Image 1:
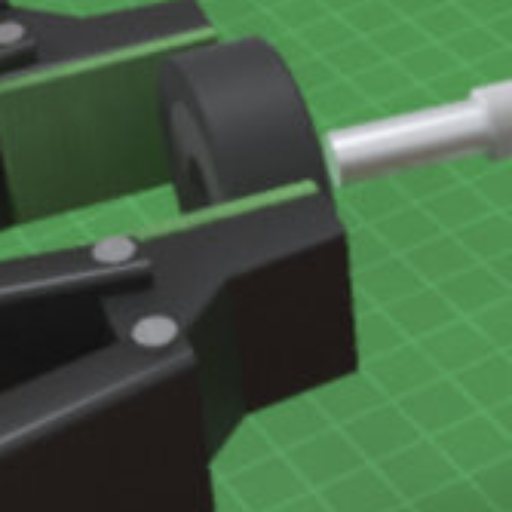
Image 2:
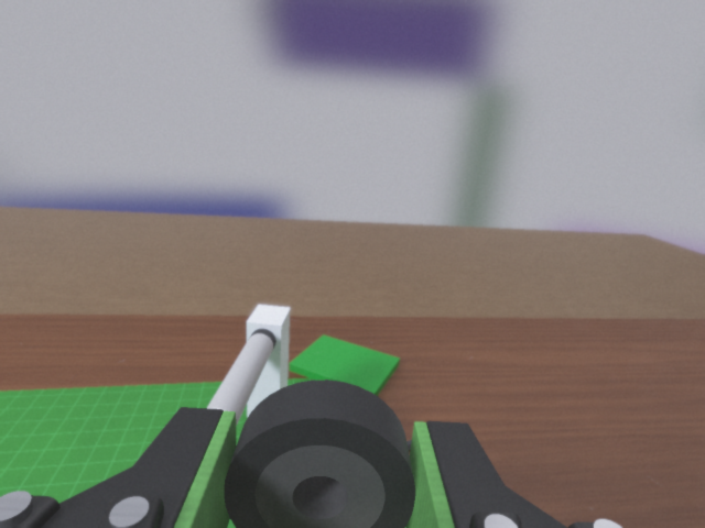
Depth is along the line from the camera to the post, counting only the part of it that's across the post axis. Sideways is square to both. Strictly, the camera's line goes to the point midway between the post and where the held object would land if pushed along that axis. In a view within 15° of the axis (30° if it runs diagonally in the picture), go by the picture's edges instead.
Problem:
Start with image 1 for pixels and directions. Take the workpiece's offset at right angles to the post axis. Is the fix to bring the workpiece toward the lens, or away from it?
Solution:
Away from the lens, 44.5 mm.
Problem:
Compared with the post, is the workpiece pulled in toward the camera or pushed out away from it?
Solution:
Pulled in
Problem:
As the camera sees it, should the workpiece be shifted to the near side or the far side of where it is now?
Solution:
the far side
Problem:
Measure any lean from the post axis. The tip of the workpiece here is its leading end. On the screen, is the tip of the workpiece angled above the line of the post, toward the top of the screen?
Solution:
Yes
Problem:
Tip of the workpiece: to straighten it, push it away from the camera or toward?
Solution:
Toward
